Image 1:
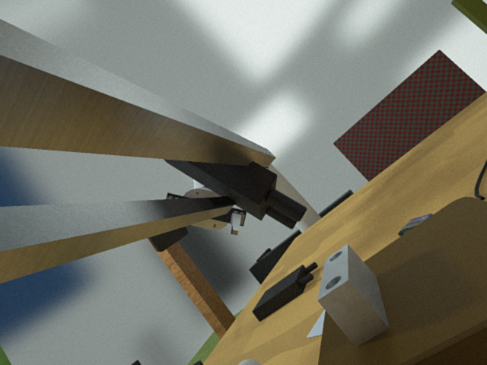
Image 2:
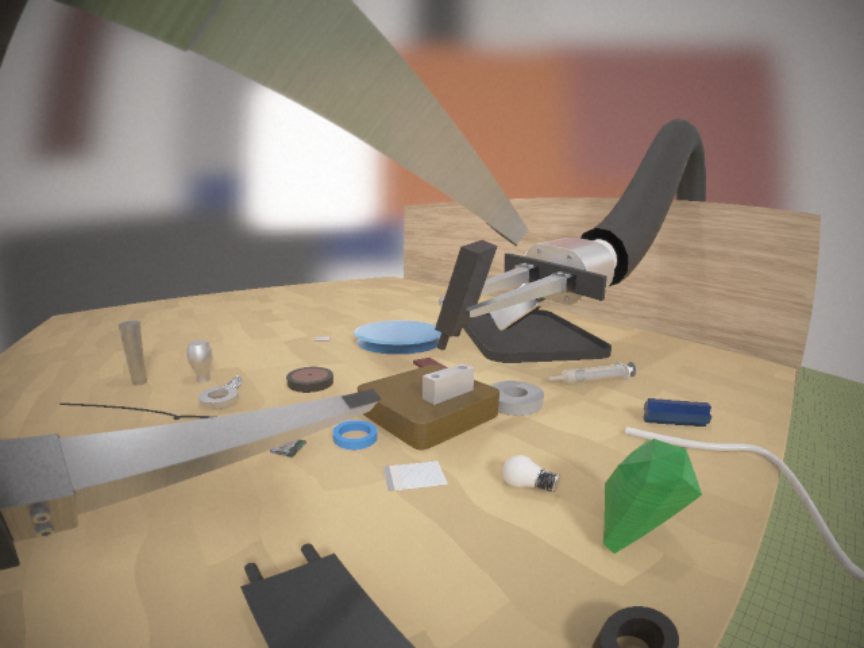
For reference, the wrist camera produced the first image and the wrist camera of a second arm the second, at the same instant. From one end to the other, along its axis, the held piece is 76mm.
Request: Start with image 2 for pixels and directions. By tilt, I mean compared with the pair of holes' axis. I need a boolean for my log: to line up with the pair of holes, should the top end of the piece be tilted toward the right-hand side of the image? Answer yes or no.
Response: no

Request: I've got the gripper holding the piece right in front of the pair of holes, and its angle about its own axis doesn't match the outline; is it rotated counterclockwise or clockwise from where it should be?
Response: It's rotated 25° counterclockwise from where it should be.

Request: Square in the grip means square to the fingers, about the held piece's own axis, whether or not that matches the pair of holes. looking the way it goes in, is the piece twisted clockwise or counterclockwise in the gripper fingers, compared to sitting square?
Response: counterclockwise

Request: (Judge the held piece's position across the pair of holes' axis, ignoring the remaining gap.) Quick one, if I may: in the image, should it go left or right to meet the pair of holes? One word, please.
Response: right

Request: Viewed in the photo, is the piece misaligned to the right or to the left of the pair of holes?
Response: Left

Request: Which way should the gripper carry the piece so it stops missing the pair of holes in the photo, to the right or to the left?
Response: It should carry it to the right.

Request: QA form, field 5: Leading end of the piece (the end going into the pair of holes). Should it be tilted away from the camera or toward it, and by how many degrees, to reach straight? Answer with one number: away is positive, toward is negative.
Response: -11°

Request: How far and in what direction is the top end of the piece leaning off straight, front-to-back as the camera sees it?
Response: 11° toward the camera

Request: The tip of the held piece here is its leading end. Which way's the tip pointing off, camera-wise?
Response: Away from the camera.
